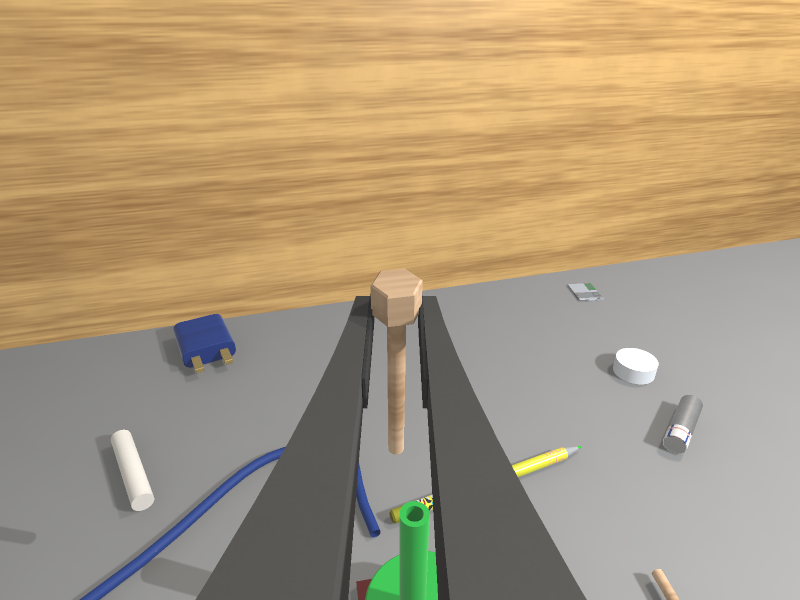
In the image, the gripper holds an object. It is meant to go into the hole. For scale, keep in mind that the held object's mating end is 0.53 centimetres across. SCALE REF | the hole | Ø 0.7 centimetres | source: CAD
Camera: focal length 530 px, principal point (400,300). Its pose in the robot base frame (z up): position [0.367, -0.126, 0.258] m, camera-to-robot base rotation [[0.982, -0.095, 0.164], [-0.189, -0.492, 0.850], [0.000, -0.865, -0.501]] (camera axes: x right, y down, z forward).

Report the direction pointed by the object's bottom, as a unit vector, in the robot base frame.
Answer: [0.02, 0.14, -0.99]
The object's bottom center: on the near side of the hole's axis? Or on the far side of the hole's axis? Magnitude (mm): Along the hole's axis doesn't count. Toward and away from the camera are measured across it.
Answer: 0 mm
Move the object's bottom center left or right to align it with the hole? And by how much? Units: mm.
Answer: right, 7 mm
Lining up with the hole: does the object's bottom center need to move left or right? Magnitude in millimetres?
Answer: right, 7 mm
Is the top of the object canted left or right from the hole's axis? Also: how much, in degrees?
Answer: right, 1°
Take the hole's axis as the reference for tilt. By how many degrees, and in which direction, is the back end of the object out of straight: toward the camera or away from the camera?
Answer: 8°, toward the camera
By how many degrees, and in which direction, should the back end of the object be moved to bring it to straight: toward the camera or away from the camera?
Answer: 8°, away from the camera
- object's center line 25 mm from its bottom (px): (396,399)
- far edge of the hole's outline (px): (414,506)
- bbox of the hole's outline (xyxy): [405, 506, 423, 521]
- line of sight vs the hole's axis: 38°
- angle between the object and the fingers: 81°
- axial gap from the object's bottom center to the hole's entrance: 34 mm
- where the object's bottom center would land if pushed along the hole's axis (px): (396,512)
